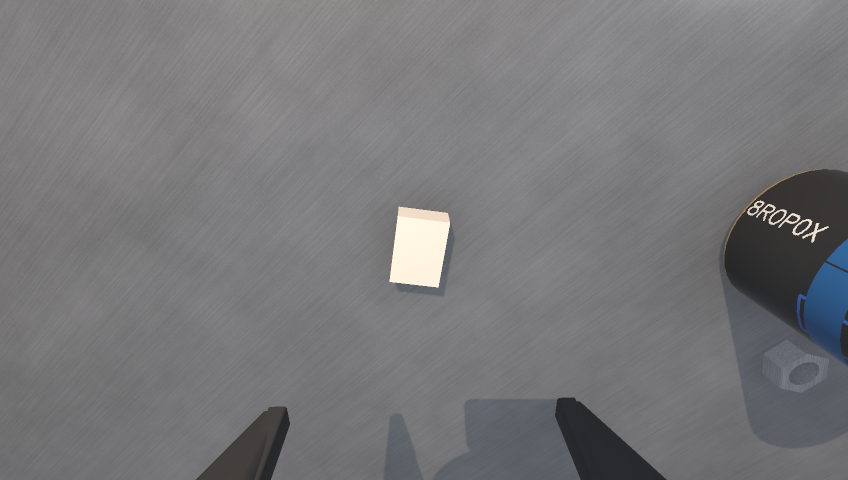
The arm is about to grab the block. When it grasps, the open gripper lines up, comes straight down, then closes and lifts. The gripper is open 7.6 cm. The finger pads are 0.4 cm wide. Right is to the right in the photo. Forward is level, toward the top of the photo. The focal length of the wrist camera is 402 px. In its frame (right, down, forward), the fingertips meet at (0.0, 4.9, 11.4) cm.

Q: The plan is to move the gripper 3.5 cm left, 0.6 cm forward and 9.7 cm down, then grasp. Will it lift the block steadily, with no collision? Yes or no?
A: No

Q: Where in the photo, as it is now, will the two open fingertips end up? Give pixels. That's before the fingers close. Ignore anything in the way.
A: (272, 252) and (425, 248)
